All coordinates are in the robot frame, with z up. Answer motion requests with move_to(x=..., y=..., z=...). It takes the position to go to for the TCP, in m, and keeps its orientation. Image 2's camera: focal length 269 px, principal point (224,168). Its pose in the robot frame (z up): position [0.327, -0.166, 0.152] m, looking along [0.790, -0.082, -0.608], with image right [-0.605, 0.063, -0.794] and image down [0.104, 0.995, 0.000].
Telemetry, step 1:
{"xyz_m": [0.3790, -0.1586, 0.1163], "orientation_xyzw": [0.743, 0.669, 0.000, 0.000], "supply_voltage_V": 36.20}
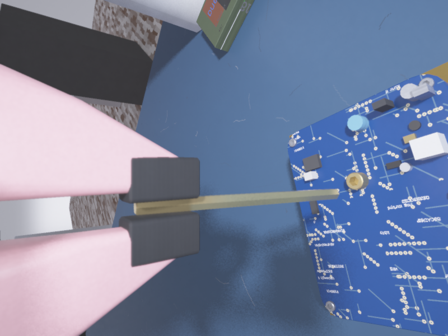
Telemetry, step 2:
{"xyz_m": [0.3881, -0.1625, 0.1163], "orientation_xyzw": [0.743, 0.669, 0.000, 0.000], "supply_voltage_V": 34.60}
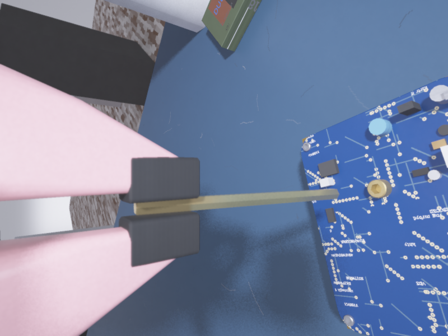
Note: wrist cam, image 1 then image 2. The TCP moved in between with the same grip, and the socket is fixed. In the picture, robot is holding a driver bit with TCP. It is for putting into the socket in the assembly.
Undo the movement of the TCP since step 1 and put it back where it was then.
move_to(x=0.3790, y=-0.1586, z=0.1163)
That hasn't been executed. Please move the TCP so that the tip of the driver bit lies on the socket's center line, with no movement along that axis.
move_to(x=0.3866, y=-0.1628, z=0.1163)
